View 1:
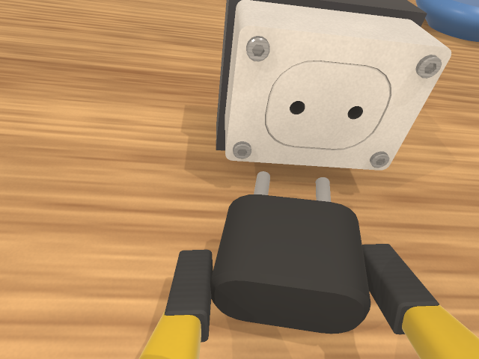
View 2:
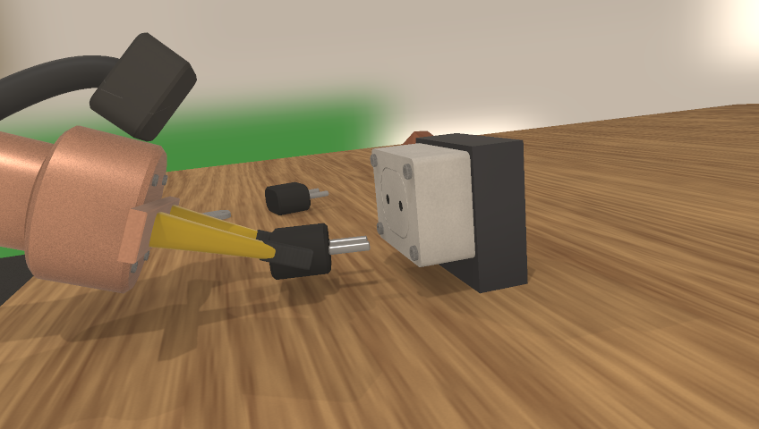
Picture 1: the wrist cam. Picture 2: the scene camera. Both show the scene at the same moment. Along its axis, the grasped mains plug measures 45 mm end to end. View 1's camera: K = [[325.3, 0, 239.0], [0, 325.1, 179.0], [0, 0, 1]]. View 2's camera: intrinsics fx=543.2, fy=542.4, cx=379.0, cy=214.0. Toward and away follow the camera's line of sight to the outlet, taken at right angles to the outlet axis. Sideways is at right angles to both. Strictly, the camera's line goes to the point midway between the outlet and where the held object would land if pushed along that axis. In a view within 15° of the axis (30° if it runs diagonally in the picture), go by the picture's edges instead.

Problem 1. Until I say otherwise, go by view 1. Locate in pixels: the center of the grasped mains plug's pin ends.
[292, 178]

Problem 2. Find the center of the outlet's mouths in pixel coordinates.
[326, 110]

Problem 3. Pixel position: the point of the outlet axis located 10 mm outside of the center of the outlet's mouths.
[334, 128]

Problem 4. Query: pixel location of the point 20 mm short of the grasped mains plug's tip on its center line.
[290, 224]

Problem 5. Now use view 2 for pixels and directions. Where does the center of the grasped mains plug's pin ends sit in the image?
[368, 242]

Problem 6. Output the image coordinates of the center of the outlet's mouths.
[394, 202]

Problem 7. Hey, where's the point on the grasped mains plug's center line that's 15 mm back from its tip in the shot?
[336, 246]

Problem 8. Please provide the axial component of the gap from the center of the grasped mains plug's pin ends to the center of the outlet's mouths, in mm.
12 mm

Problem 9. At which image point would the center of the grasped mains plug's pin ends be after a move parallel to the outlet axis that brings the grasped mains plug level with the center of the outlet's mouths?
[392, 238]

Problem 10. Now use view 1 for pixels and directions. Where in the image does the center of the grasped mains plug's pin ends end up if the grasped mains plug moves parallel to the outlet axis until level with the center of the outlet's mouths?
[287, 155]

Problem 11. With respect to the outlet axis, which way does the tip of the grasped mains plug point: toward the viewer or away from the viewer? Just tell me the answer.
away

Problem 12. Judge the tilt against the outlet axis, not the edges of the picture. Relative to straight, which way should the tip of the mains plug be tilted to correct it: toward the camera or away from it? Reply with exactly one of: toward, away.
toward

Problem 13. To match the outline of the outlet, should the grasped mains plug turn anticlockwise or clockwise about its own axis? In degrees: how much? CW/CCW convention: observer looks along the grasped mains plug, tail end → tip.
clockwise, 7 degrees

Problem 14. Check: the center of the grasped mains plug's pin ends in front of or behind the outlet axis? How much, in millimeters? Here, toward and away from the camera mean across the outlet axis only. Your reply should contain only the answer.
behind, 13 mm

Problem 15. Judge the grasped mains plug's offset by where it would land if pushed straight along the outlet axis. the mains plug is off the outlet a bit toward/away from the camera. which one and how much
away, 13 mm

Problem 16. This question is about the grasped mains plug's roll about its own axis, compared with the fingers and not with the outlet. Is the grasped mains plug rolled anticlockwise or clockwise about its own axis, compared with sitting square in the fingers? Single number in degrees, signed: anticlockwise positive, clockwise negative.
0

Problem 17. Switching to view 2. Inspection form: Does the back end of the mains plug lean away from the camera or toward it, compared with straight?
The back end leans 11° away from the camera.

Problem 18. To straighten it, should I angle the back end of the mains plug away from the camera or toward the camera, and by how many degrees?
Toward the camera, 11 degrees
